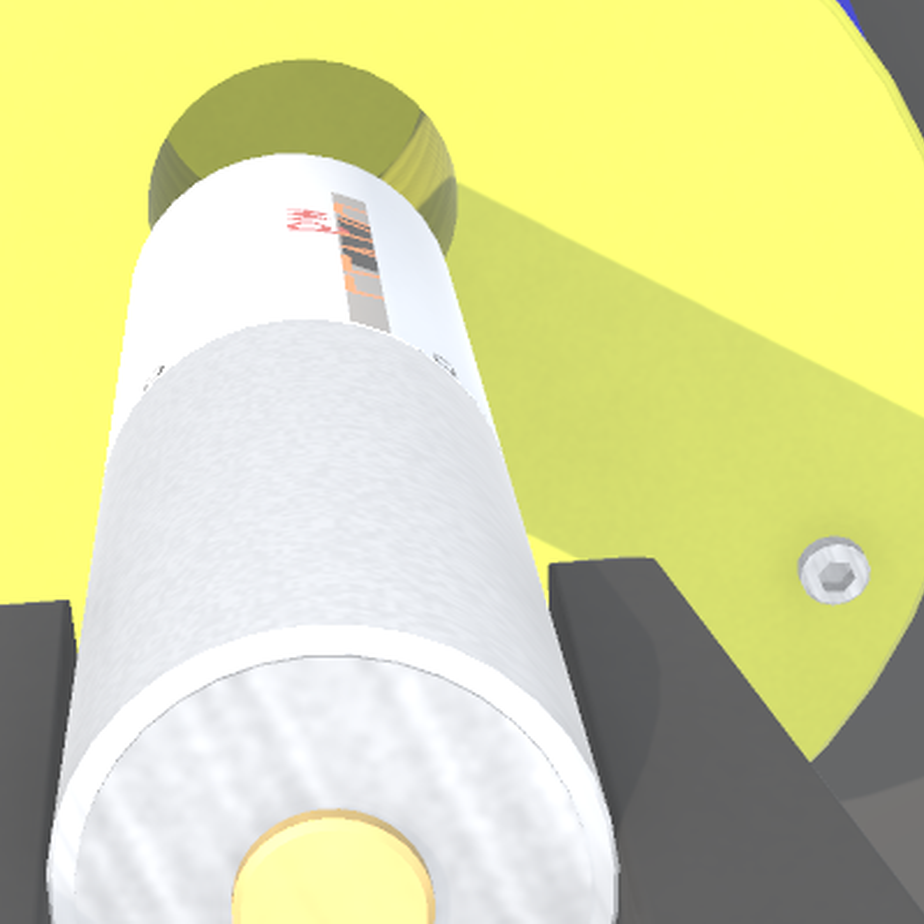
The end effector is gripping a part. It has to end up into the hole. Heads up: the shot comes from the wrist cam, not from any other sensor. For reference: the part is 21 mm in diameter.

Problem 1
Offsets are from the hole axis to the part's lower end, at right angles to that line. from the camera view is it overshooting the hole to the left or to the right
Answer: to the left
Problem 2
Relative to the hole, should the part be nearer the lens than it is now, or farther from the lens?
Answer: Nearer
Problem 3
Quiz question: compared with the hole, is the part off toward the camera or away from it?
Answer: Away from it
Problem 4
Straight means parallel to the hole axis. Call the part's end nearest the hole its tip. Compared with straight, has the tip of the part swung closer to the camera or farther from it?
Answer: farther
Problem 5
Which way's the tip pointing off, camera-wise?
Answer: Away from the camera.
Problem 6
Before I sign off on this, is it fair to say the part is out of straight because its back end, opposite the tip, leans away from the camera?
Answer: No
